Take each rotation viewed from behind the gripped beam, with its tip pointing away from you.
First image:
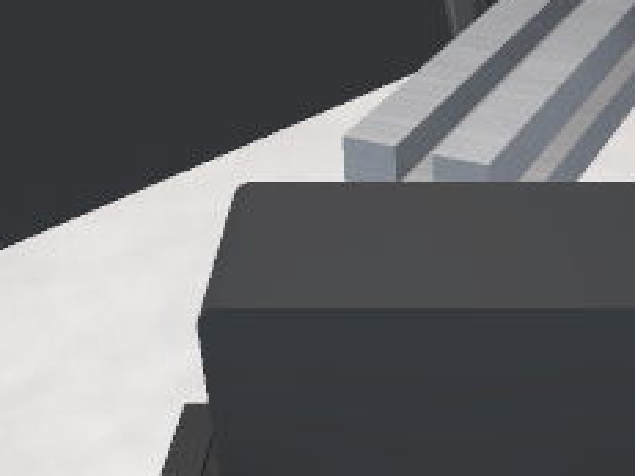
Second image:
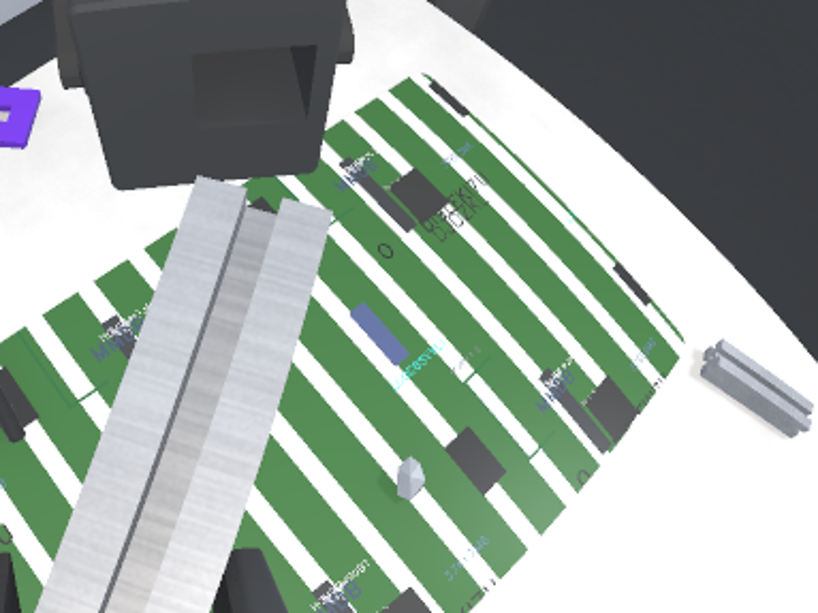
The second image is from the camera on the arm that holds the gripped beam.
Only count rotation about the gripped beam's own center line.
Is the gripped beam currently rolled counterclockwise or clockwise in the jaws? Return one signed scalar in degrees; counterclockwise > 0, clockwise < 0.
+10
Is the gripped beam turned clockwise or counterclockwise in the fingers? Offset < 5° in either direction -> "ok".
counterclockwise
